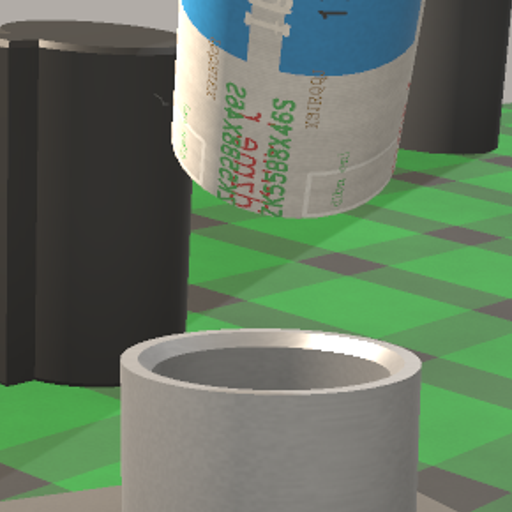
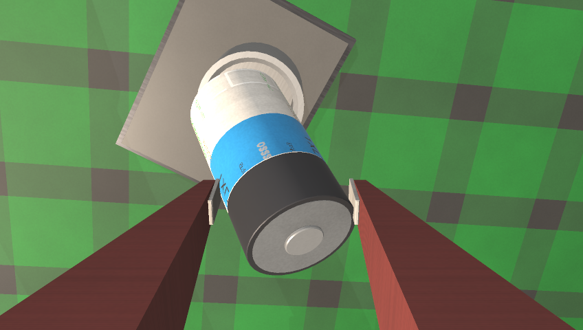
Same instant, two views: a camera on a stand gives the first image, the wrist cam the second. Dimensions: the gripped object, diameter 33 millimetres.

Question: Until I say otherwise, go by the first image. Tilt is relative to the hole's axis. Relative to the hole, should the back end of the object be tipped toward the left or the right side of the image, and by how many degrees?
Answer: Toward the left side, 4.5 degrees
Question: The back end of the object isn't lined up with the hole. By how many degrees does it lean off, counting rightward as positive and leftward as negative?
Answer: +4.5°
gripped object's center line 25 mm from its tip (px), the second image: [259, 154]
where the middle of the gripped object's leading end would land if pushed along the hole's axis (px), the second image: [243, 90]
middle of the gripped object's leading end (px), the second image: [236, 107]
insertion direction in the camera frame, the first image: [-0.05, 0.97, 0.25]
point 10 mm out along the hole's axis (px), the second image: [248, 111]
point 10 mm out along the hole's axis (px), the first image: [273, 292]
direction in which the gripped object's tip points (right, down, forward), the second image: [-0.37, -0.66, 0.65]
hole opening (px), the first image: [272, 358]
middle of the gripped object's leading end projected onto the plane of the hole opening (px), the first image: [282, 349]
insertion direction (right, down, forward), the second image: [0.00, -0.33, 0.94]
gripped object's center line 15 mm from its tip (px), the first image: [295, 62]
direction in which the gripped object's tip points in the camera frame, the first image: [-0.18, 0.66, 0.73]
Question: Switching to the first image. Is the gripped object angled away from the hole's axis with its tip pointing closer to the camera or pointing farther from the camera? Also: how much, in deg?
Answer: 33.4 degrees farther
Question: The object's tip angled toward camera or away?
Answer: away
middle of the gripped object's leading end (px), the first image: [285, 145]
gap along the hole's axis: 30.8 mm
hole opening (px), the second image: [250, 105]
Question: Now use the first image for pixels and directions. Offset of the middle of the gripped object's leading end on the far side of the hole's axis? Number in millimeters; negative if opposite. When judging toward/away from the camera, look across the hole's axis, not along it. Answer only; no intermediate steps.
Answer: 6.7
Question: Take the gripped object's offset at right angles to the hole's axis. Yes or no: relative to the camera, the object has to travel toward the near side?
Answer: Yes
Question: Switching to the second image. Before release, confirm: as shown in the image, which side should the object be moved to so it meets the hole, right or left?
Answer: Right
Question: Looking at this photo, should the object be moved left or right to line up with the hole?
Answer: It should be moved right.
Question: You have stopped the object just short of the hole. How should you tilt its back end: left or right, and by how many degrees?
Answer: Left, 21.8°
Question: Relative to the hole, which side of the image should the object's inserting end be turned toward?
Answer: Right
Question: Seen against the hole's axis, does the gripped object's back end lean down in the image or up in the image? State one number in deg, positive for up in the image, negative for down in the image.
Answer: -24.3
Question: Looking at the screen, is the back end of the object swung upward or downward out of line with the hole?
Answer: downward
